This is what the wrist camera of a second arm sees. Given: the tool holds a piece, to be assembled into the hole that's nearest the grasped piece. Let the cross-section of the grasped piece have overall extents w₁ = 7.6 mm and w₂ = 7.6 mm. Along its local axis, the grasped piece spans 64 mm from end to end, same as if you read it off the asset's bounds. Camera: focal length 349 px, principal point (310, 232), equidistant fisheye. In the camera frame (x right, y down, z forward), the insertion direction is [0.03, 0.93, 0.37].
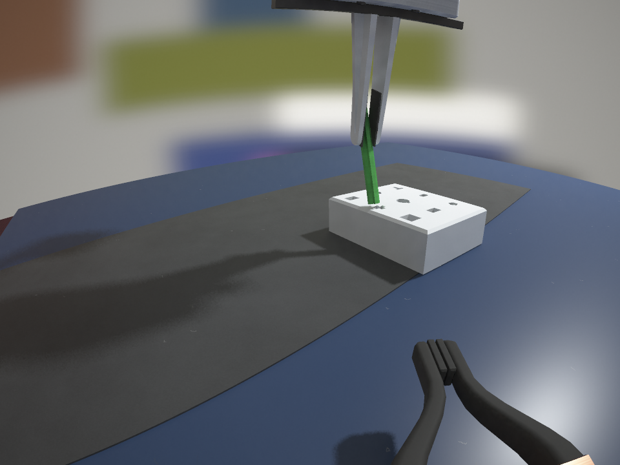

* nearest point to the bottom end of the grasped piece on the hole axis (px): (379, 203)
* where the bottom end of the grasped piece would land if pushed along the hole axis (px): (373, 207)
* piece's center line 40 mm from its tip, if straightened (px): (375, 142)
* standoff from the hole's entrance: 2.5 mm

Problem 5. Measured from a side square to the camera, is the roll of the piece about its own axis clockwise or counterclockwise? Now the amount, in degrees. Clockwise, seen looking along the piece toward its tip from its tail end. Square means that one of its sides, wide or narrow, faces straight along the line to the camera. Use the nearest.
Hard to tell from this view: probably between 21° counterclockwise and 62° counterclockwise. I'd look again from closer, or from another side.

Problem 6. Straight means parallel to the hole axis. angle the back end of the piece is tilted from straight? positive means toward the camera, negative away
-12°

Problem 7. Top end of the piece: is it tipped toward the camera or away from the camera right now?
away
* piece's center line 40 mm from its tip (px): (366, 142)

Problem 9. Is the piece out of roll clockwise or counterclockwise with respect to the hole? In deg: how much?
Can't tell exactly from this view: somewhere between 42° clockwise and 2° clockwise. A closer look or another angle would help.

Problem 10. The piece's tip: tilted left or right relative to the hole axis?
right

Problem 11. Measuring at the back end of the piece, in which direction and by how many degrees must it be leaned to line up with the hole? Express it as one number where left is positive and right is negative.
-9°
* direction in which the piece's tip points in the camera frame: [0.13, 0.98, 0.13]

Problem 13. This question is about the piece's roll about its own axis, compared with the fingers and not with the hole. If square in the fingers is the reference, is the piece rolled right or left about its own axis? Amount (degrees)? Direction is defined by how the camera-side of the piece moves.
Can't tell exactly from this view: somewhere between 16° left and 24° right. I'd look again from closer, or from another side.

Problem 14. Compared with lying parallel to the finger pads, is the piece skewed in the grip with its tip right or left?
right
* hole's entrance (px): (379, 207)
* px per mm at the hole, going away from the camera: 0.5
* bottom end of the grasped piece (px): (373, 203)
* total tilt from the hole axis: 15°
